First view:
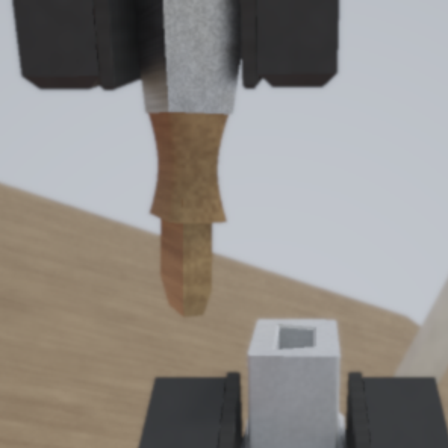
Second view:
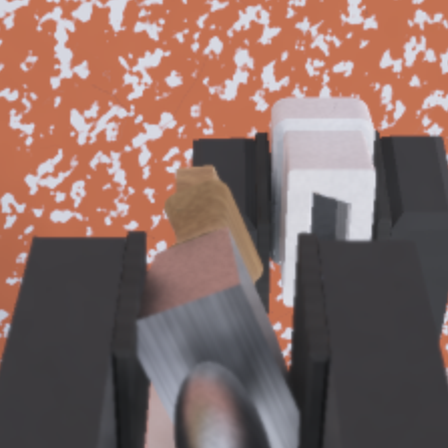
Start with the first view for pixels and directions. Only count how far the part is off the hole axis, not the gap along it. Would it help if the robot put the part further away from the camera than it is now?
No
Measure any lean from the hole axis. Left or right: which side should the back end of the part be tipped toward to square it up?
Left
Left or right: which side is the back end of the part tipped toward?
Right
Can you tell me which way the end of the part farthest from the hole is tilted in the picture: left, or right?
Right
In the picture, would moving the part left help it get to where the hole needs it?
No
